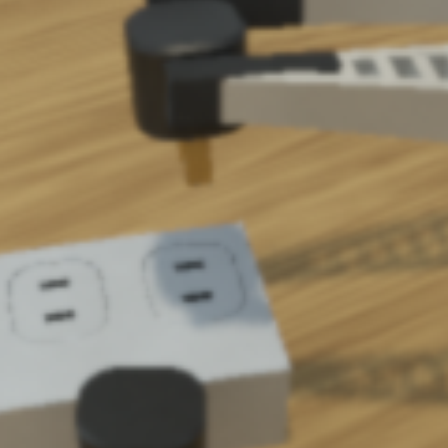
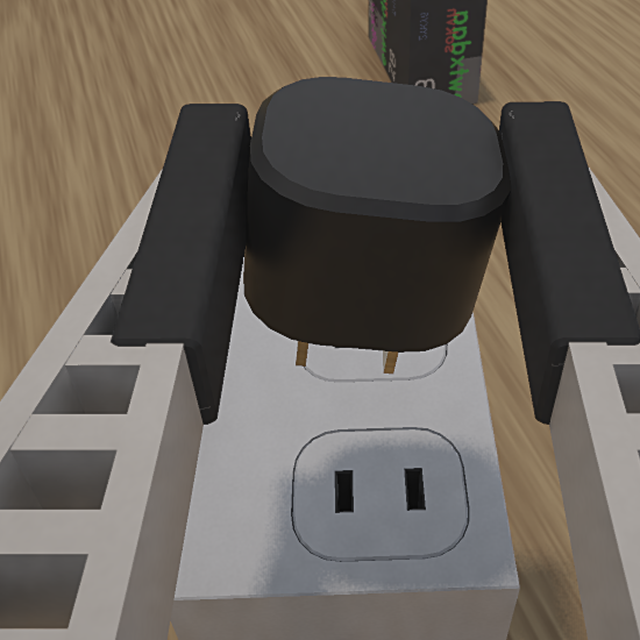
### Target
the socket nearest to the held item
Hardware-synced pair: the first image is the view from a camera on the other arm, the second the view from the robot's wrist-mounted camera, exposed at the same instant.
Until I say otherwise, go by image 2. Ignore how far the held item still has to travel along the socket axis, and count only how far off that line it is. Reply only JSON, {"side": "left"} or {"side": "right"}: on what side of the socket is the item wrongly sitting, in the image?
{"side": "left"}
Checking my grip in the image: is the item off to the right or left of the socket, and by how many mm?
Left, 5 mm
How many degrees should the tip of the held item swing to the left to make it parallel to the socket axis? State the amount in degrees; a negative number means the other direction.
-8.2
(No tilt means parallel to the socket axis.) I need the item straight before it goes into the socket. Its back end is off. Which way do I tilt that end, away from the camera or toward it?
Toward the camera.
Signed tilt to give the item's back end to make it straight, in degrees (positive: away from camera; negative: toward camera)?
-2.3°
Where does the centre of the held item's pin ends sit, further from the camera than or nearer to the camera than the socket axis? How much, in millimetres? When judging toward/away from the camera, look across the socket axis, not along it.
0 mm
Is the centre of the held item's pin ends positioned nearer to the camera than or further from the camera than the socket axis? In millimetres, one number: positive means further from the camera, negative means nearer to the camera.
0
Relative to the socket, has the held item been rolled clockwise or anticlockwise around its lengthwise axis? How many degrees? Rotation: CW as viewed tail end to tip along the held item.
2.1° clockwise
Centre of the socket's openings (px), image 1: [193, 281]
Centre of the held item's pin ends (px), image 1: [196, 172]
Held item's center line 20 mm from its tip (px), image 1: [190, 97]
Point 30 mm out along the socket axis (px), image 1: [191, 191]
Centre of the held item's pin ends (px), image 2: [344, 354]
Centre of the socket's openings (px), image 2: [379, 489]
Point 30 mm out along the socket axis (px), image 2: [379, 391]
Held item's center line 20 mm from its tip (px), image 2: [362, 255]
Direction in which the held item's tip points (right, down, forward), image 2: [-0.13, 0.77, 0.62]
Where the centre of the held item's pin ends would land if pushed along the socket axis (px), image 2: [351, 492]
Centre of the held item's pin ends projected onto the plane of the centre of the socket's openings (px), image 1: [197, 293]
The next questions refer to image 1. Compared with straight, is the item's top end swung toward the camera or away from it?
The top end is swung away from the camera.
